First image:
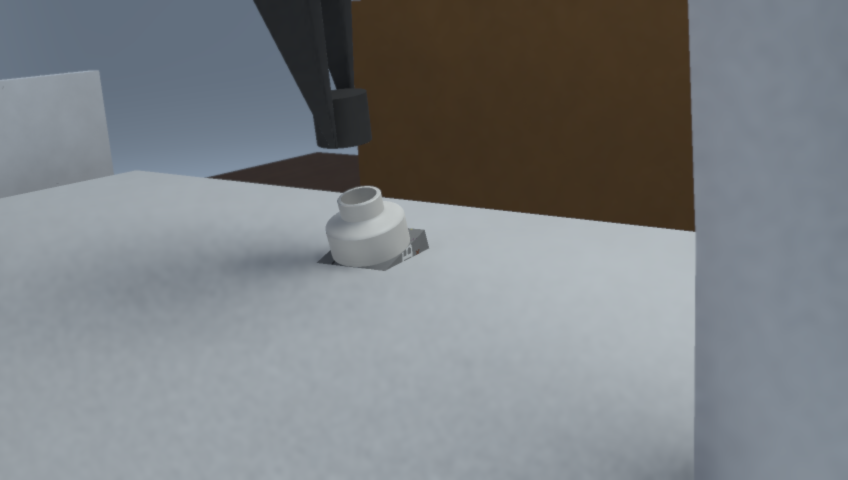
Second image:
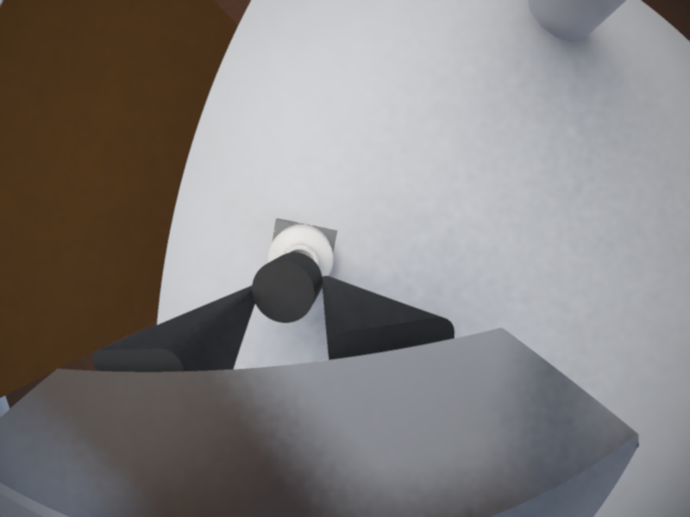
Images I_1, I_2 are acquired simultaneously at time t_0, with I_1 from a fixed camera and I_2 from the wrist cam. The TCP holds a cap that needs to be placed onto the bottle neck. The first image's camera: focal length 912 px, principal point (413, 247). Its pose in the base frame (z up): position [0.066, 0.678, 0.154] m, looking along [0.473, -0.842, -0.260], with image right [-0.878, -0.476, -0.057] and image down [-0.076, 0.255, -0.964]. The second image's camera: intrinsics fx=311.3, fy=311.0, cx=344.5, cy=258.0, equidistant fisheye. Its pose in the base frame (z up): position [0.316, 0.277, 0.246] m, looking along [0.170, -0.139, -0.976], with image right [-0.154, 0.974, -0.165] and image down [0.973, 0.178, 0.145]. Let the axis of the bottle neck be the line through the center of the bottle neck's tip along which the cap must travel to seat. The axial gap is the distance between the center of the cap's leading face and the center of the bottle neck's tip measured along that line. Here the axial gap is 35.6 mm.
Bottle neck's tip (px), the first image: (358, 195)
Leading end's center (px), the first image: (344, 141)
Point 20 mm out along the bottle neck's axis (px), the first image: (351, 166)
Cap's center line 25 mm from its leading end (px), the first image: (339, 100)
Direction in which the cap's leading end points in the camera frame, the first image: [0.10, 0.94, 0.34]
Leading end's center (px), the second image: (295, 279)
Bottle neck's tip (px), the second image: (299, 265)
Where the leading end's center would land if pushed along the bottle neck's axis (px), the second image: (298, 266)
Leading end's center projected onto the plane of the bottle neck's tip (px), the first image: (357, 195)
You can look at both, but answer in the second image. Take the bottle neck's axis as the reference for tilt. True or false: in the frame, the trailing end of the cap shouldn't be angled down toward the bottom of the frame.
False
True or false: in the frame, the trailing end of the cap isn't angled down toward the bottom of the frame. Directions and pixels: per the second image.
True
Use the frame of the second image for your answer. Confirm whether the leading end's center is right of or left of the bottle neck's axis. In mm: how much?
Left, 1 mm
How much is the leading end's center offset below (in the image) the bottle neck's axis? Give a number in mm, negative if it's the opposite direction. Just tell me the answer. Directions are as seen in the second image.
+1
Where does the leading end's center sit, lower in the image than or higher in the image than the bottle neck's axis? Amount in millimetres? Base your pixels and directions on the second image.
Lower, 1 mm
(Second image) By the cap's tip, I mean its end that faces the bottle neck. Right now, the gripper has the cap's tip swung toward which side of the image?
Right
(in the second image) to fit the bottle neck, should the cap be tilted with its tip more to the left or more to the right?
left
